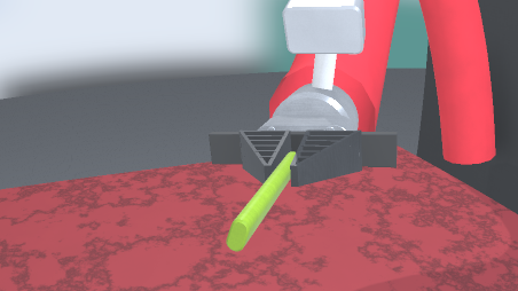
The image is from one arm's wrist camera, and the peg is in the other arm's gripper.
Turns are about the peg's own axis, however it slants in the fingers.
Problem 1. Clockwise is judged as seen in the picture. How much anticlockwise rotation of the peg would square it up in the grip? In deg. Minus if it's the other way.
22

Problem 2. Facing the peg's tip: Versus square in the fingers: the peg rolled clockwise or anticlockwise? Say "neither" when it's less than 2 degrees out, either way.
Clockwise
